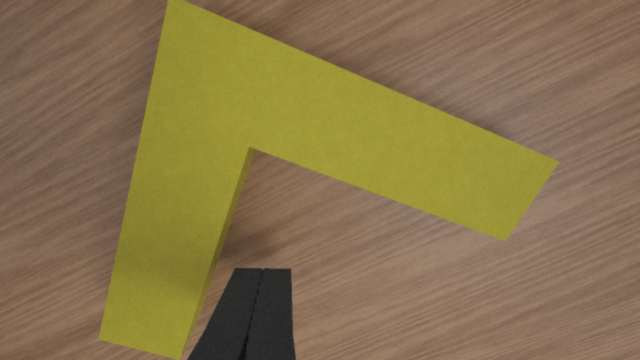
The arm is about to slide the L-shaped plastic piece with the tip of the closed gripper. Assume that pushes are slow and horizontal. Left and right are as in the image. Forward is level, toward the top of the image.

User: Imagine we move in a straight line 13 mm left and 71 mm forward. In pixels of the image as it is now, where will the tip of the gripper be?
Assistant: [193, 55]

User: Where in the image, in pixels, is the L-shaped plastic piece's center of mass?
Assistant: [275, 179]

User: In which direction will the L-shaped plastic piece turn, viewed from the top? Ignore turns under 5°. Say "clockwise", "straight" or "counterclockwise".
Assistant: clockwise
